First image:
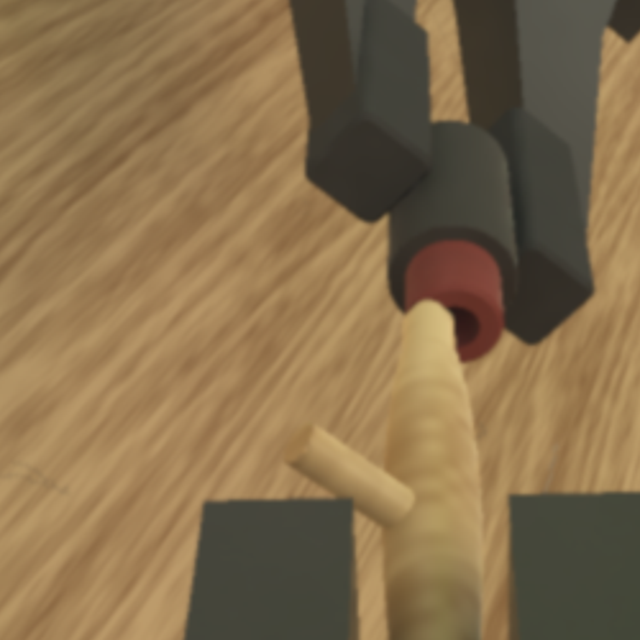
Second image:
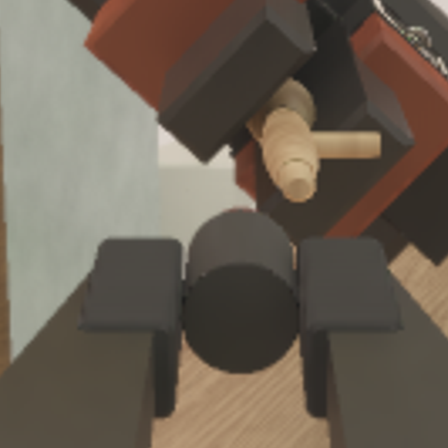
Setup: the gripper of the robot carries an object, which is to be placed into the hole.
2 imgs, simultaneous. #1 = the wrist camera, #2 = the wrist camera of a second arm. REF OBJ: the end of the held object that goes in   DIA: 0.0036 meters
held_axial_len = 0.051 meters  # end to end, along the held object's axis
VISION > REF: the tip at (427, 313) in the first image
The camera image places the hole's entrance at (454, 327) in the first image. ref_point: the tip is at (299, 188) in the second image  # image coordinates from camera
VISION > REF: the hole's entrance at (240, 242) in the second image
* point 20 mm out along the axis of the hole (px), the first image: (463, 499)
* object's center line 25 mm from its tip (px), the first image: (433, 566)
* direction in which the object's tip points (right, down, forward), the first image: [0.00, -0.47, 0.88]
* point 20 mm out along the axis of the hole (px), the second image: (240, 191)
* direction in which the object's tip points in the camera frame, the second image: [0.02, 0.23, -0.97]
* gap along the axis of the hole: 8 mm
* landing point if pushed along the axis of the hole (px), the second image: (301, 208)
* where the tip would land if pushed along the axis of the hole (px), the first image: (426, 253)

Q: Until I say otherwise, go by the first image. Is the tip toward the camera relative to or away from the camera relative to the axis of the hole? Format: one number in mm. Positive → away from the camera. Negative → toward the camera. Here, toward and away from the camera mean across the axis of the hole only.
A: -7

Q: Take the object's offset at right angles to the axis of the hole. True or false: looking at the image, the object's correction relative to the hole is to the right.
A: True

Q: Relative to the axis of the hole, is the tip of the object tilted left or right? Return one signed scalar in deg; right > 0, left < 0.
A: 0

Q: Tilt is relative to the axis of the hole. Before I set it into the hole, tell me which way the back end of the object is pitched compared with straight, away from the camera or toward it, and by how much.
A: Away from the camera by 2°

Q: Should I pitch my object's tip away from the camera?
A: Yes.

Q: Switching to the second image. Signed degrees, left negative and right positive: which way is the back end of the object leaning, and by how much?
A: -2°

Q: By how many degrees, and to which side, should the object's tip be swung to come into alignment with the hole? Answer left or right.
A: 2 degrees, left
